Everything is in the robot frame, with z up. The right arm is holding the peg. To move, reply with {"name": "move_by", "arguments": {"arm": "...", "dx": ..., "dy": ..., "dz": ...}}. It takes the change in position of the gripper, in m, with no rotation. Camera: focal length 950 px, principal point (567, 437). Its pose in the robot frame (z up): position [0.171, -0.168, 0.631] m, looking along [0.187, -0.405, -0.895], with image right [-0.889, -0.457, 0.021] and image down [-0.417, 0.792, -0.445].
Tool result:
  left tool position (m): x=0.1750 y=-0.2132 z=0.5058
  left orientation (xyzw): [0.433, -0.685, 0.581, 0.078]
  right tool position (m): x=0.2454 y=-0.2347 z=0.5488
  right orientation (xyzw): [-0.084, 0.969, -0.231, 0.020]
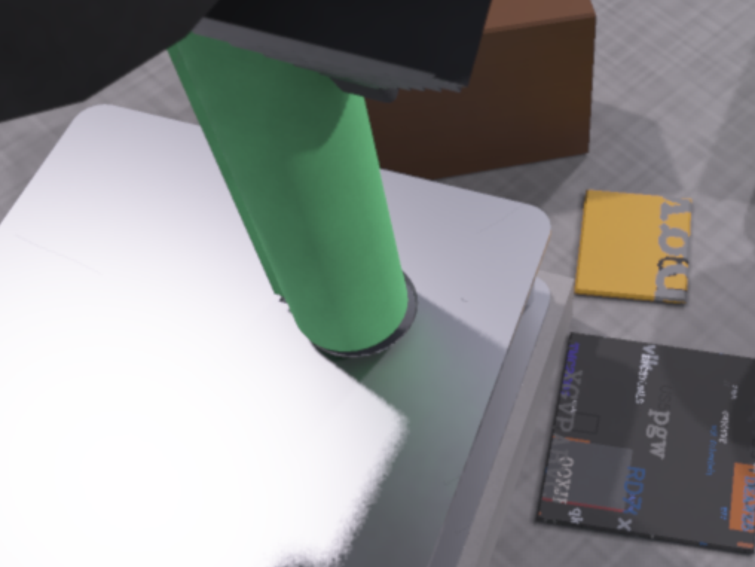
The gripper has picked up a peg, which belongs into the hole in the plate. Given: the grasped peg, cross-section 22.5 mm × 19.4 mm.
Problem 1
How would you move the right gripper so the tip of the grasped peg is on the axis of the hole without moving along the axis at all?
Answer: {"name": "move_by", "arguments": {"arm": "right", "dx": 0.0002, "dy": -0.0016, "dz": 0.0000}}
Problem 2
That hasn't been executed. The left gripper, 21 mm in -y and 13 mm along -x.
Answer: {"name": "move_by", "arguments": {"arm": "left", "dx": -0.0130, "dy": -0.0210, "dz": 0.0000}}
